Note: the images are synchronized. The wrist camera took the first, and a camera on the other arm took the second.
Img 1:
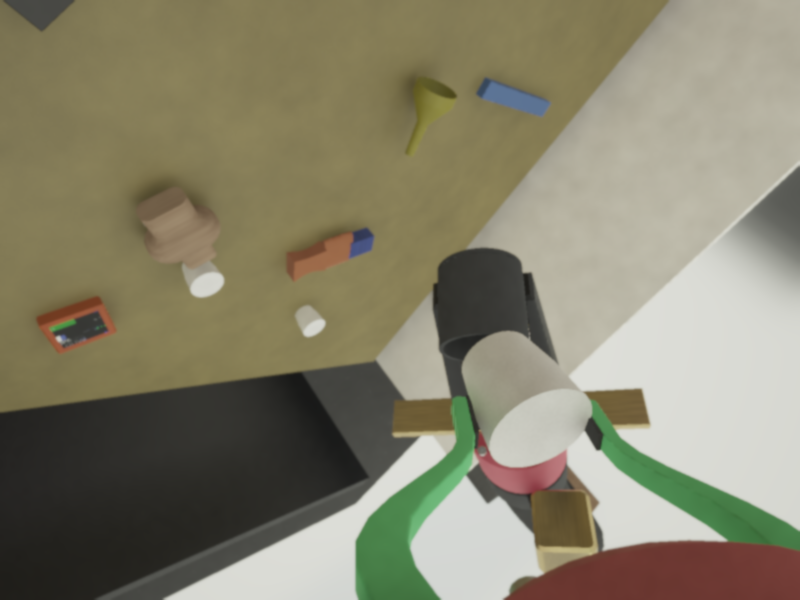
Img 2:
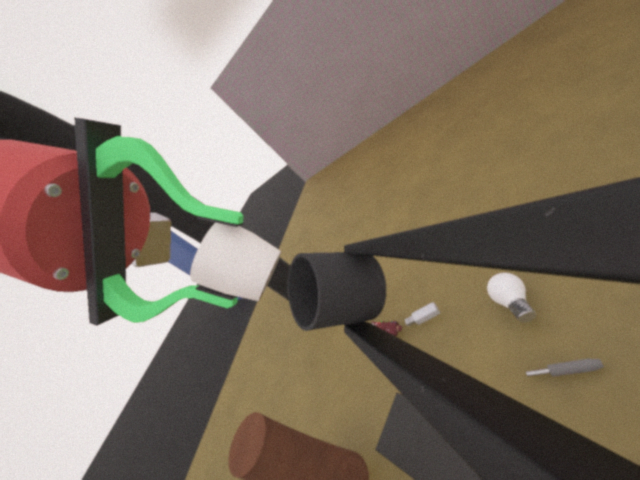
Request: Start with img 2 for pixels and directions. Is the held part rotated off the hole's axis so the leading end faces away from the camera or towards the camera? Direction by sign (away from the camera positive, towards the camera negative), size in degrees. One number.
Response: -21

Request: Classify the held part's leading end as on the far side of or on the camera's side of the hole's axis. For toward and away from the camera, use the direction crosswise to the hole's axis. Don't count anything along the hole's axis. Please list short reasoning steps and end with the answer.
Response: Img 2: leading end at x=270, y=275, hole at x=301, y=291
Img 1: leading end at x=496, y=360, hole at x=483, y=348
Let g be the gap along the axis, d the offset away from img 2's camera, and s the offset downward in img 2
s ≈ -6.8 mm
In img 2 it looks 12.2 mm out along the axis: 0.91 g + 0.41 d + 0.01 s = 12.2
In img 1 it looks 3.5 mm out along the axis: 0.95 g - 0.31 d + 0.09 s = 3.5
Solving: g = 8.2 mm, d = 11.8 mm
=> far side

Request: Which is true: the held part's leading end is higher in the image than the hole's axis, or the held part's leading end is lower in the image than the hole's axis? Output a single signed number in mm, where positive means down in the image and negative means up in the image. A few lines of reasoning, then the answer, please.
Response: Leading end at x=270, y=275, hole at x=301, y=291
Gap along the axis ≈ 8.2 mm
Pushed straight in, it lands at x=289, y=274
Its miss has a component of 17.4 px up in the image
Scale that way ≈ 2.55 px/mm
Offset = 17.4 / 2.55 = 6.8 mm
=> -6.8

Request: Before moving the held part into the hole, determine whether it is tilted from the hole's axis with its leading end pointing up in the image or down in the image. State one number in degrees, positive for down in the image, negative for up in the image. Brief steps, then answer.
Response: Leading end at x=270, y=275
20 mm back along its center line: x=223, y=256
If it were straight, that would be at x=218, y=279
The difference has a component of 23.8 px up in the image
At about 2.61 px/mm, that's 23.8 / 2.61 = 9.1 mm
Its tail end leans asin(9.1 / 20) = 27° that way, so its leading end points down in the image
=> 27
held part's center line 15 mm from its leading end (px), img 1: x=520, y=398
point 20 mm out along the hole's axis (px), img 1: x=487, y=411
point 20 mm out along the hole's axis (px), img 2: x=249, y=296
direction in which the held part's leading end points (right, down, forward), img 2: [0.91, 0.40, 0.05]
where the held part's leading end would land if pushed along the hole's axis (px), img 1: x=495, y=334
